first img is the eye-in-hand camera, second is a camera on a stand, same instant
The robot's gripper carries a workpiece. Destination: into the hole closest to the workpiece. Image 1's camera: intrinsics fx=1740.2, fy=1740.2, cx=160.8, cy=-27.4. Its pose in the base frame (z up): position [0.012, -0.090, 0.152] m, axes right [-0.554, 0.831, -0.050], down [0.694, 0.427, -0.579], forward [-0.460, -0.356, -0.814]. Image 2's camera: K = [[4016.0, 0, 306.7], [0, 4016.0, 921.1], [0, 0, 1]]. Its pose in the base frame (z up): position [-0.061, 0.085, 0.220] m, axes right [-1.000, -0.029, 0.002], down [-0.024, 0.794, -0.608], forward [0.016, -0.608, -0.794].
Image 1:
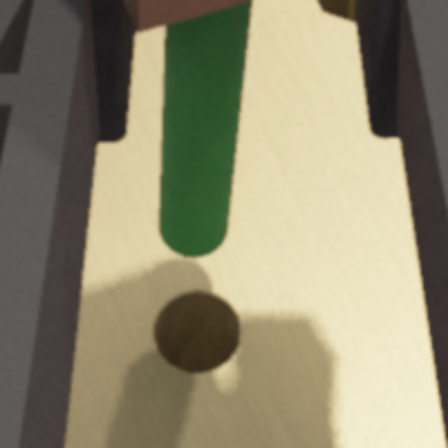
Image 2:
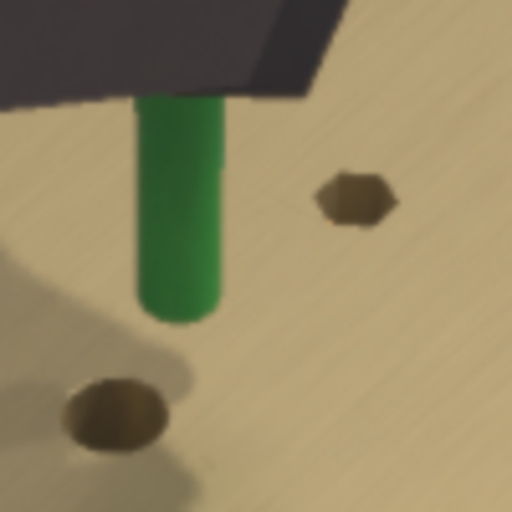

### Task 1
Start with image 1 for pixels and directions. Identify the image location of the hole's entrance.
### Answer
(197, 331)
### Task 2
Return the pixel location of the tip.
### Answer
(193, 229)
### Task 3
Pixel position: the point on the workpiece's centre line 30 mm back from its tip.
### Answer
(205, 52)
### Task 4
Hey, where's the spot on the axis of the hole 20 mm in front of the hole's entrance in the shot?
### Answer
(188, 232)
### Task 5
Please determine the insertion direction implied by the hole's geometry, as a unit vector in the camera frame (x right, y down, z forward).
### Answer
[0.05, 0.58, 0.81]
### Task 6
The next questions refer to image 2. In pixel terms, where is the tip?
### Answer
(178, 299)
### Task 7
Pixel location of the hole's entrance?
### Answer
(115, 414)
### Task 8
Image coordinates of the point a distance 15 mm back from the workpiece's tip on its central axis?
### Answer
(179, 156)
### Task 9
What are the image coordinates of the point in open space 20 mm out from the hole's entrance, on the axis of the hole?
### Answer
(105, 217)
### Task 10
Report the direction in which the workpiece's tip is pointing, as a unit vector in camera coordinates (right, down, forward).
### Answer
[-0.03, 0.56, 0.83]
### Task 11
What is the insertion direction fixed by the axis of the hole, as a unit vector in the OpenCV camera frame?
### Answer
[0.00, 0.61, 0.79]
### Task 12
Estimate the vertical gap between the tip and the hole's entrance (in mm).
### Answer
8.9 mm
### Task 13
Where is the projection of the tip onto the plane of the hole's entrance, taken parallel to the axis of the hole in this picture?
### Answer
(181, 385)
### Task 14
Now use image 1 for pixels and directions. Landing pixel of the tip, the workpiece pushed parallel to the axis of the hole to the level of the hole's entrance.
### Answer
(196, 273)
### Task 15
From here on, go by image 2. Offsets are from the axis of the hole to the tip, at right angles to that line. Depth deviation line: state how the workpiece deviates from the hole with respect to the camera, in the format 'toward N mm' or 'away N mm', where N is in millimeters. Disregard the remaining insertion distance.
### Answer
away 2.8 mm
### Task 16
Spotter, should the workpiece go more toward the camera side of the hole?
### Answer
Yes
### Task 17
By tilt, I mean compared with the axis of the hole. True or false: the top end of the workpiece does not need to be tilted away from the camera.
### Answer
False
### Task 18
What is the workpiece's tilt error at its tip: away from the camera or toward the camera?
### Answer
The tip is off by 4° away from the camera.
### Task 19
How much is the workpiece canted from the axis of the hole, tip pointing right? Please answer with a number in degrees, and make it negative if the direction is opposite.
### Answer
-1
